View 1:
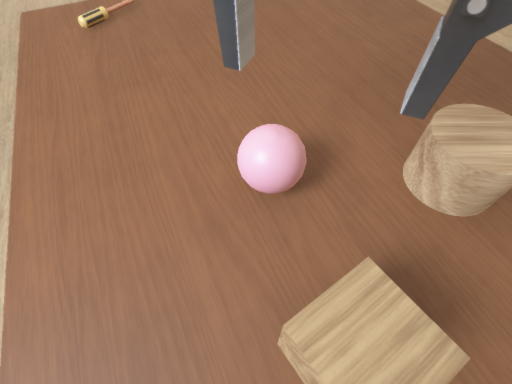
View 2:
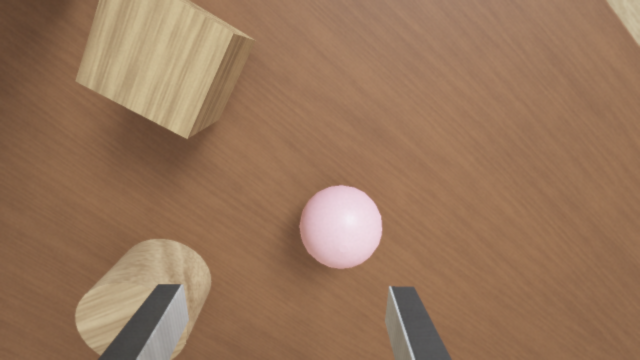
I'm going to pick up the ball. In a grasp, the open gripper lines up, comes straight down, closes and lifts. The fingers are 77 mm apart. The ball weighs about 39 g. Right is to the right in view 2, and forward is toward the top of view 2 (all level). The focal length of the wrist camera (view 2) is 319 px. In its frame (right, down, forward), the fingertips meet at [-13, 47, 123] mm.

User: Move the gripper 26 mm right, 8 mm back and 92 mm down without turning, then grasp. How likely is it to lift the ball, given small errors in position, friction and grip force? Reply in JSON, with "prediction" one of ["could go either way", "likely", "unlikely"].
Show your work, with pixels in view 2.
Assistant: Open fingertips: [280, 213] and [395, 214]
Their height above the table: 8 mm
Way in: clear.
The fingers overlap it by 42 mm from their tips.
Width at the pads: 49 mm
Once gripped, the pads press on it head-on.
Weight: about 39 g
Center of mass: [340, 226], 0 mm horizontally from the middle of where it's gripped
The pads can hold that.
Answer: {"prediction": "likely"}
